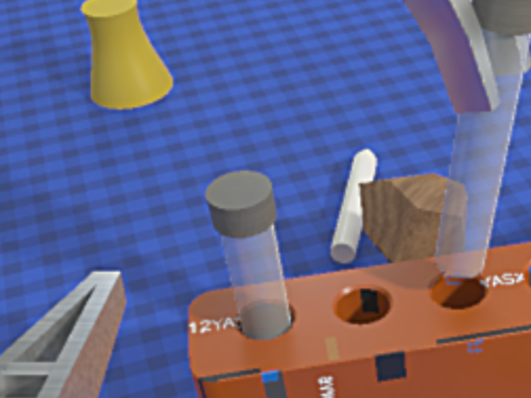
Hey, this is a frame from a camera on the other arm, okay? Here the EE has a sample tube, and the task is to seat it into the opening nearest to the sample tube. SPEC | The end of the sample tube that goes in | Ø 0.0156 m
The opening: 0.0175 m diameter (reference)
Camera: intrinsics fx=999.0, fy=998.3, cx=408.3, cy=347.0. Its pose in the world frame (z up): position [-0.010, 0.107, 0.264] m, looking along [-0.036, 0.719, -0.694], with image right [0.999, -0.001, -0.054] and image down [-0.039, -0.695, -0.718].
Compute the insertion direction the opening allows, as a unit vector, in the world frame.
[0.00, 0.00, -1.00]
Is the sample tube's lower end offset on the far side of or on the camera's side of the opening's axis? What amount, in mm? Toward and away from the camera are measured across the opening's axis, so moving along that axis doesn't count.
0.8 mm to the far side
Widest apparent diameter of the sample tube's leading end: 44 px
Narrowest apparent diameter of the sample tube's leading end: 24 px
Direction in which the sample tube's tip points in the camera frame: [-0.12, 0.77, 0.62]
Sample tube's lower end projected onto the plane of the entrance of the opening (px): [459, 287]
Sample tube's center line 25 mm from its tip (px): [471, 196]
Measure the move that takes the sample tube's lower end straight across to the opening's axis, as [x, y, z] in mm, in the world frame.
[-0.4, -0.8, 0.0]
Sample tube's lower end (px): [458, 265]
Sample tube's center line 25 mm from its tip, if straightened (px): [456, 200]
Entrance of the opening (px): [457, 289]
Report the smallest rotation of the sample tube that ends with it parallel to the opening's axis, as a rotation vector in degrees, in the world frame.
[5, -10, 0]
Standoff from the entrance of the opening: 9.1 mm
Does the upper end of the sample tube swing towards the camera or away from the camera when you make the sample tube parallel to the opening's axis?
Towards
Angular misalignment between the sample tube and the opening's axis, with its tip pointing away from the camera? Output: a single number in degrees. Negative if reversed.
-5
